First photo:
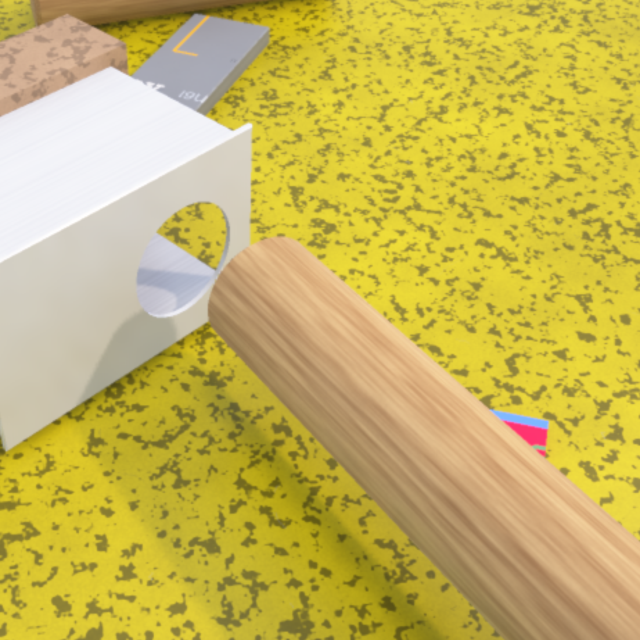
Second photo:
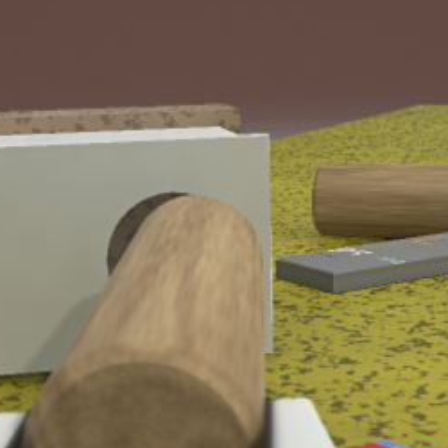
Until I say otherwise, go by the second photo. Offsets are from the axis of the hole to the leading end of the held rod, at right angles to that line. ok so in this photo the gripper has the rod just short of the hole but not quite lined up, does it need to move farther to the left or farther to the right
farther to the left
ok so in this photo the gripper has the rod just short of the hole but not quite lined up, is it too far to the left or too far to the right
too far to the right
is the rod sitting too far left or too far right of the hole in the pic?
too far right
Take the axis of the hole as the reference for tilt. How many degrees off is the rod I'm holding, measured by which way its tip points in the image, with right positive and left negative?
12°
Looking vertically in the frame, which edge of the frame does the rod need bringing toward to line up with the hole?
The bottom edge
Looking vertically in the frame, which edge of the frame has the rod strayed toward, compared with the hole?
The top edge
